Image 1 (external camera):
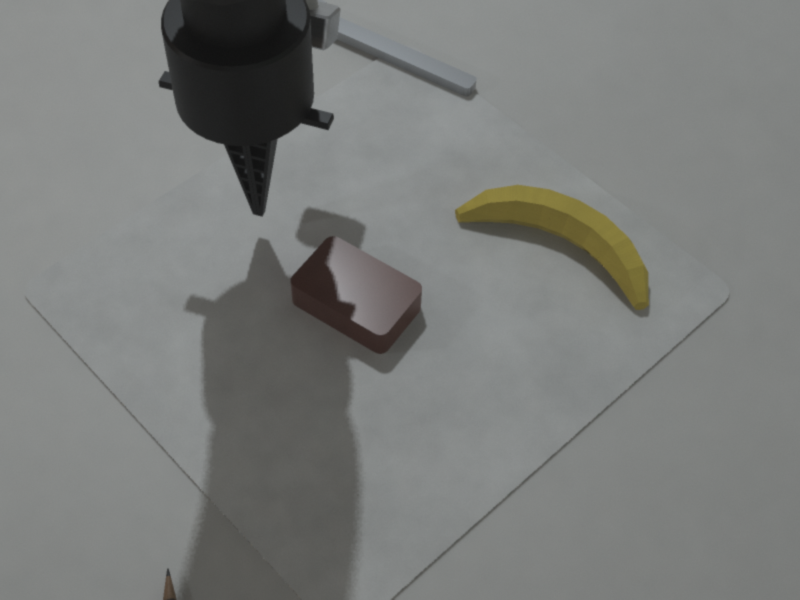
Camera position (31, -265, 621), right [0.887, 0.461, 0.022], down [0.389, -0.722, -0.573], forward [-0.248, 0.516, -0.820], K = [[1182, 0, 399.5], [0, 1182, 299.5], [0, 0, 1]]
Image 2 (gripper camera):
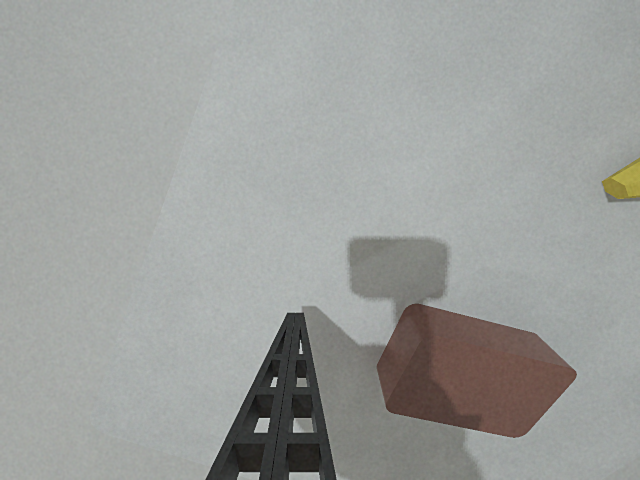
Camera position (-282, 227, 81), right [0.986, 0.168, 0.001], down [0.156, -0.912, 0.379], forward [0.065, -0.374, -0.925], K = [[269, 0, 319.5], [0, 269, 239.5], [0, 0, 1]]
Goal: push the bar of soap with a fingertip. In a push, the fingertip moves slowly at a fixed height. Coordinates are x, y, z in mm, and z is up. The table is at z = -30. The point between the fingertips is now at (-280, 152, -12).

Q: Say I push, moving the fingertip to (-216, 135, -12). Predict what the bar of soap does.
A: It slides along with almost no turn.
